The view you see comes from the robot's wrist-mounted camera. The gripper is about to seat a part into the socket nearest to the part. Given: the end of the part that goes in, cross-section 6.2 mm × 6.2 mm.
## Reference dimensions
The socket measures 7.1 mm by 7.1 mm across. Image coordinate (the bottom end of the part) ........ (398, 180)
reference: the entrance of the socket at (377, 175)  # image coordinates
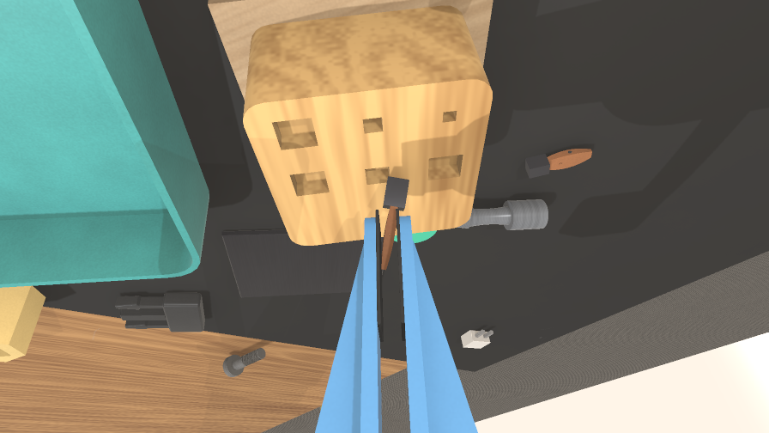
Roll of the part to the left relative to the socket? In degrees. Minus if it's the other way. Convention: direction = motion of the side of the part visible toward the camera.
-6
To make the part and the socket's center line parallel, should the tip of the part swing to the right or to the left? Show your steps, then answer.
Tip at (398, 180)
20 mm back along its center line: (387, 248)
If it were straight, that would be at (407, 237)
The difference has a component of 22.2 px to the left
At about 3.63 px/mm, that's 22.2 / 3.63 = 6.1 mm
Its back end leans asin(6.1 / 20) = 18° that way, so its tip points to the right
Final answer: left
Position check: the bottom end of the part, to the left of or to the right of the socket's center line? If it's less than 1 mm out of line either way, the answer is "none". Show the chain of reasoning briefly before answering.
Tip at (398, 180), socket at (377, 175)
Gap along the axis ≈ 2.5 mm
Pushed straight in, it lands at (396, 173)
Its miss has a component of 19.3 px to the right
Scale that way ≈ 3.4 px/mm
Offset = 19.3 / 3.4 = 5.7 mm
Final answer: right
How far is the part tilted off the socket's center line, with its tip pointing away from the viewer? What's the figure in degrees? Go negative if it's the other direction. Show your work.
If it were straight, the part would be seen about 50° from end-on
It's seen about 78° from end-on
Its back end leans 78 - 50 = 28° away from the viewer, so its tip points toward the viewer
Final answer: -28
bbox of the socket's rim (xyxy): [364, 166, 390, 184]
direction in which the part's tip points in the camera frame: [0.16, -0.98, 0.13]
